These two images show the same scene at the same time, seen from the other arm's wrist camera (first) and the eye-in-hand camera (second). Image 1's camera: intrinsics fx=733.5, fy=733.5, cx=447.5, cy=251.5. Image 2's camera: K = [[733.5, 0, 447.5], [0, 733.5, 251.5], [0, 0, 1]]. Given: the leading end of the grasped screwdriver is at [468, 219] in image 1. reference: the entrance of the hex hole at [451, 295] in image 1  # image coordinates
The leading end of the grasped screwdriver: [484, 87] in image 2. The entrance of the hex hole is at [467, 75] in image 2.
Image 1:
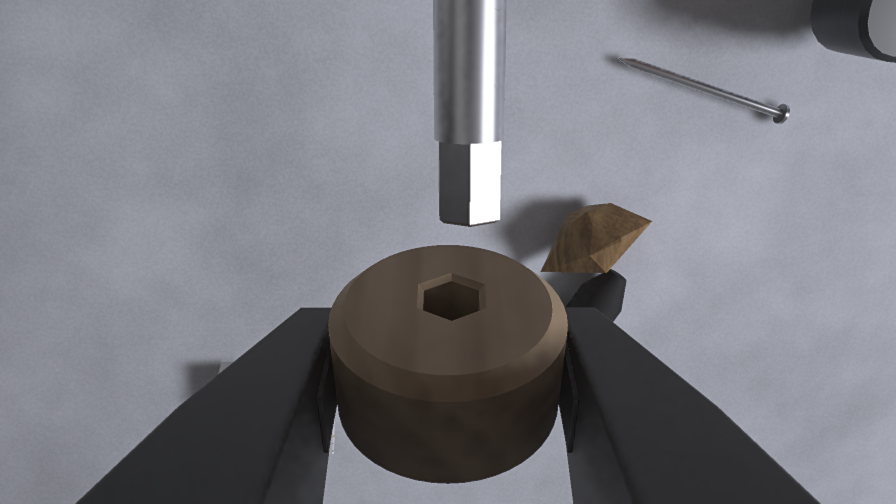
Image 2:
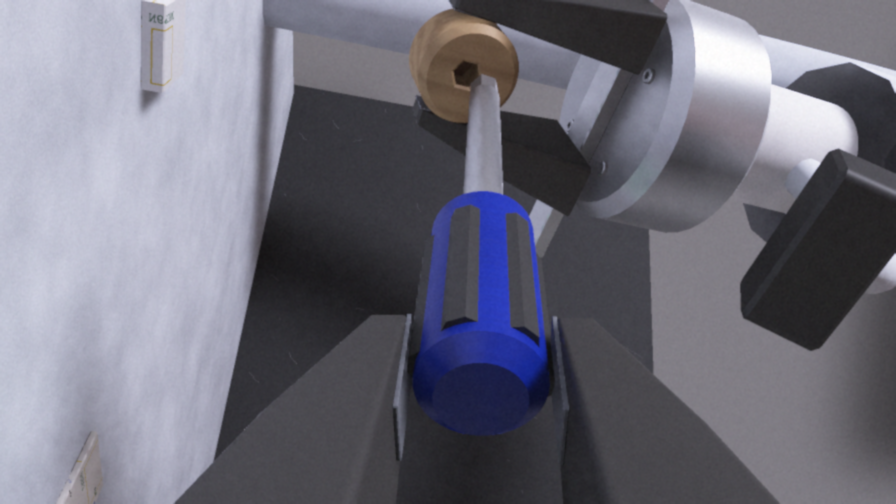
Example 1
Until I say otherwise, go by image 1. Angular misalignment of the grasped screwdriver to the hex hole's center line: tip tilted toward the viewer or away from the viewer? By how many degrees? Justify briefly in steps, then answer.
If it were straight, the grasped screwdriver would be seen about 58° from end-on
It's seen about 75° from end-on
Its rear end leans 75 - 58 = 17° away from the viewer, so its tip points toward the viewer
So: toward, 17 degrees
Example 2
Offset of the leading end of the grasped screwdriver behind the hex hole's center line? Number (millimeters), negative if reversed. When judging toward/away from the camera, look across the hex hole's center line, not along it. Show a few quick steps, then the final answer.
Image 1: tip at [468, 219], hex hole at [451, 295]
Image 2: tip at [484, 87], hex hole at [467, 75]
Let g be the gap along the axis, d the offset away from image 1's camera, and s the offset to the right in image 1
s ≈ 2.1 mm
In image 1 it looks 9.5 mm out along the axis: 0.79 g + 0.61 d - 0.01 s = 9.5
In image 2 it looks 5.6 mm out along the axis: 0.46 g - 0.7 d - 0.55 s = 5.6
Solving: g = 12.9 mm, d = -1.1 mm
So: -1.1
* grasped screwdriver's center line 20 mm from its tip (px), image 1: [469, 52]
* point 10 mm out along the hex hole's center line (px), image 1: [451, 233]
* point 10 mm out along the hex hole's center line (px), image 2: [475, 88]
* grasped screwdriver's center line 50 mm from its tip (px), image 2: [483, 157]
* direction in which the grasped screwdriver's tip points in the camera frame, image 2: [0.05, -0.52, 0.86]
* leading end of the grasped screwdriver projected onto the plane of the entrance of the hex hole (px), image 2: [473, 70]
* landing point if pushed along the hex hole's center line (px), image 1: [466, 301]
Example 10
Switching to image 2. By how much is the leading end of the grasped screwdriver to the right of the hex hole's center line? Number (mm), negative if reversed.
+1.9
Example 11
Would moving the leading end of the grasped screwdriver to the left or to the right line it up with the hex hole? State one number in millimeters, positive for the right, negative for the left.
-1.9
